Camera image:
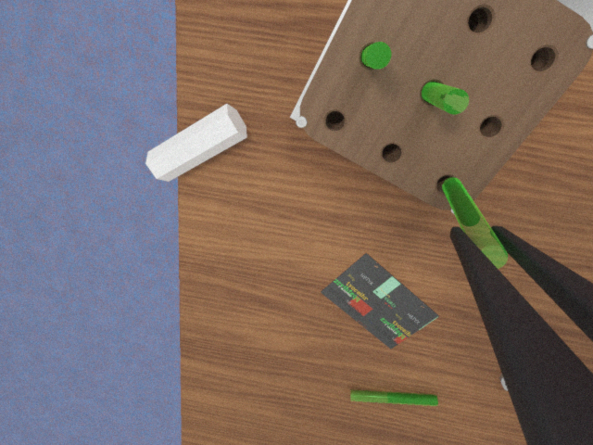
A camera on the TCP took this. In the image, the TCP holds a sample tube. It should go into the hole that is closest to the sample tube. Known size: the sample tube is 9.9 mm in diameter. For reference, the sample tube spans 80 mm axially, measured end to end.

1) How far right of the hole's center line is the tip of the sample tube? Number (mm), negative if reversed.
0.1
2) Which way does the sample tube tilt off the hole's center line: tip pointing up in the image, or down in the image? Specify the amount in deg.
0.0°
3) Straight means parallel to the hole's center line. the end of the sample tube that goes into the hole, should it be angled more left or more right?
left
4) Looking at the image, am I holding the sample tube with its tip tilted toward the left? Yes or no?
No
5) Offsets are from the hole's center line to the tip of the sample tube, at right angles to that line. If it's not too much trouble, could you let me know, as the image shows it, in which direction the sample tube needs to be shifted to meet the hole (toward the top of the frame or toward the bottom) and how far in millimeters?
Toward the bottom of the frame, 2.3 mm
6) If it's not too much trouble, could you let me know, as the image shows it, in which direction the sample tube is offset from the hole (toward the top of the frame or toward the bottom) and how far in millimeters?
Toward the top of the frame, 2.3 mm
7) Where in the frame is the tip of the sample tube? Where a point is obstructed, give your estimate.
[451, 185]
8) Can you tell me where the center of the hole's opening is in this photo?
[446, 184]
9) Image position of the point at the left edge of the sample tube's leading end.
[443, 185]
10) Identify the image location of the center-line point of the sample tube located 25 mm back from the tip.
[460, 201]
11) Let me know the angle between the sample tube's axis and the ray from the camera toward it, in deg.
21.2°
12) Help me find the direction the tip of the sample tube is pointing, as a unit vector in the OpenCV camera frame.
[0.21, -0.41, 0.89]
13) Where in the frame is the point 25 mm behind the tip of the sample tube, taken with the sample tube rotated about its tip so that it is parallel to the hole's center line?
[465, 202]
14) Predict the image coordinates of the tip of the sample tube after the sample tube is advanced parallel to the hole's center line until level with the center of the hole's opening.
[447, 181]
